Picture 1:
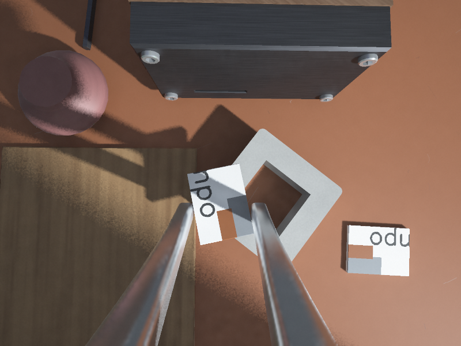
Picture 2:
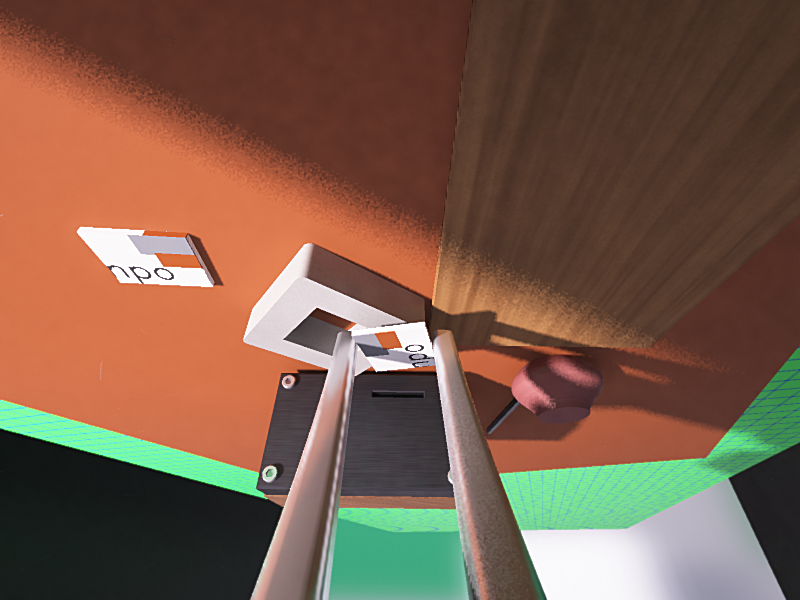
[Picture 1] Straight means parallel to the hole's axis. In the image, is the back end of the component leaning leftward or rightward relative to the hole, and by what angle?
Rightward, 11.5°
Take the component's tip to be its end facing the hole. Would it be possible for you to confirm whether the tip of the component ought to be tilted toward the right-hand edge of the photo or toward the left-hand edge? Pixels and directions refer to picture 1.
It ought to be tilted toward the right-hand edge.
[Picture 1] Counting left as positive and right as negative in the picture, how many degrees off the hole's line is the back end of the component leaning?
-11.5°
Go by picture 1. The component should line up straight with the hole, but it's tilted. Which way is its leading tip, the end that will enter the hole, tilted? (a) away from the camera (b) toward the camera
a
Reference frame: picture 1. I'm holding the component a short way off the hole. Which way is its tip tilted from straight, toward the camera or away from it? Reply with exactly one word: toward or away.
away
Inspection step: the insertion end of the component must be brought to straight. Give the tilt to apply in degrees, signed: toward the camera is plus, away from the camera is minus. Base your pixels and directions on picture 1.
4.8°
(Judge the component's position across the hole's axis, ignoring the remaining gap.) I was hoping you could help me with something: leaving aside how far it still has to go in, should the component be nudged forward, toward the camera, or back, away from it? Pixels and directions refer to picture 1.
back
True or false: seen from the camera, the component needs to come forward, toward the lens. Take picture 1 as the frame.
False
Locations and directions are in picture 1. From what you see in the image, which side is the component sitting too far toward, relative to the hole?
The left
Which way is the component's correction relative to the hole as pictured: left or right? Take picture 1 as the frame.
Right
